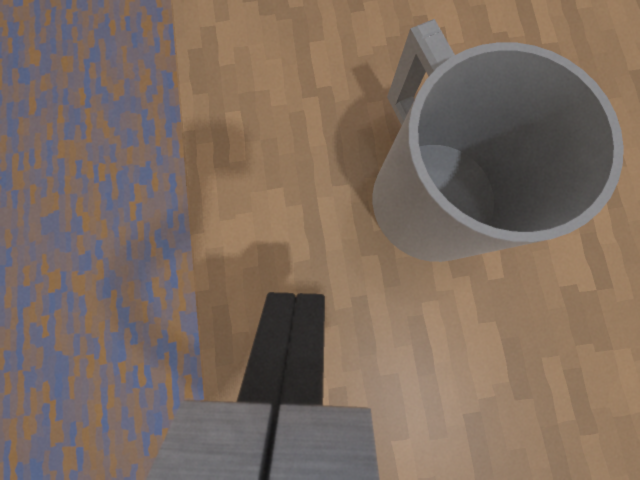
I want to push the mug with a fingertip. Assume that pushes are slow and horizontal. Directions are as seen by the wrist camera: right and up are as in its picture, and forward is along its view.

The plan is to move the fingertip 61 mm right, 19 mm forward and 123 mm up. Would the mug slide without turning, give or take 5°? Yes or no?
No
